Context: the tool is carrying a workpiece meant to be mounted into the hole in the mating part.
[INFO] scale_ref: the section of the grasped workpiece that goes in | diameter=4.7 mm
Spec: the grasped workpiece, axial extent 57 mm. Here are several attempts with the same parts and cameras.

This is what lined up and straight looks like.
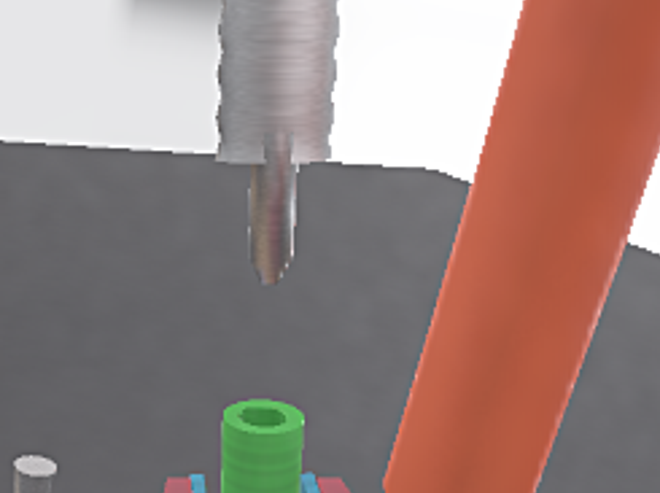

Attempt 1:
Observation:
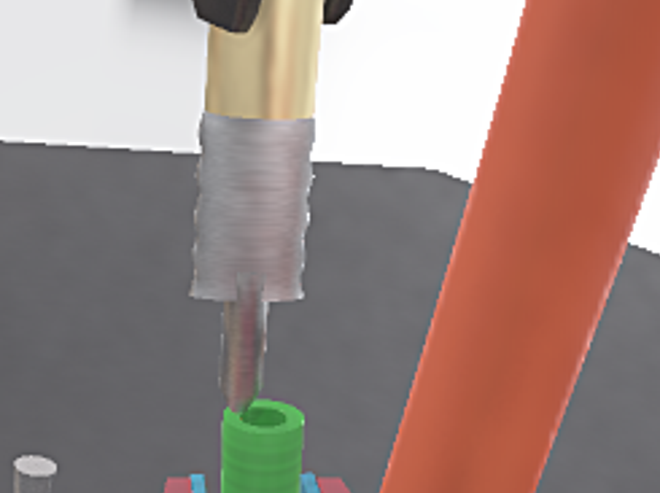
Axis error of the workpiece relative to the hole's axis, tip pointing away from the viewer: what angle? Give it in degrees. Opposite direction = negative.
-2

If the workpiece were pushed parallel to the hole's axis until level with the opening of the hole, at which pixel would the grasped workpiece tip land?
(238, 419)
